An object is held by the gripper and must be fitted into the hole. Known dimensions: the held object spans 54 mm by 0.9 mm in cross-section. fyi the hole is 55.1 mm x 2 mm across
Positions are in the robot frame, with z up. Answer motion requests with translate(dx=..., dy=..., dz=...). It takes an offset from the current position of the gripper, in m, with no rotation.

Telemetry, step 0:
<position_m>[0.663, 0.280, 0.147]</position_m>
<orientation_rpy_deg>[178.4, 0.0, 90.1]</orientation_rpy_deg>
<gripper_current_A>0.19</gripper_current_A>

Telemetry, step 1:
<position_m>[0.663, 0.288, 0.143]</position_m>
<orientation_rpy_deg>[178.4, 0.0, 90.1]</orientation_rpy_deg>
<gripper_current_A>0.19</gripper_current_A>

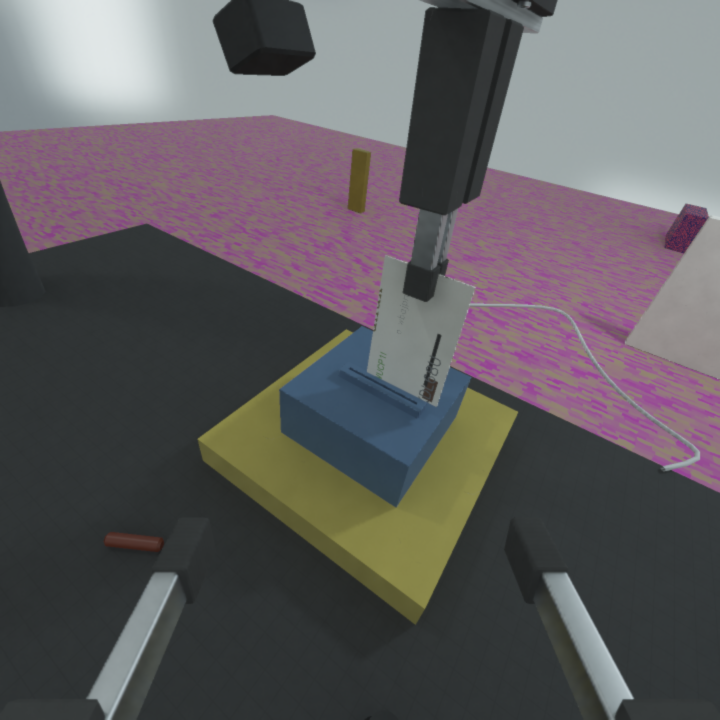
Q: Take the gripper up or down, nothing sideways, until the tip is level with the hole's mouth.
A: translate(dx=0.000, dy=0.000, dz=-0.004)
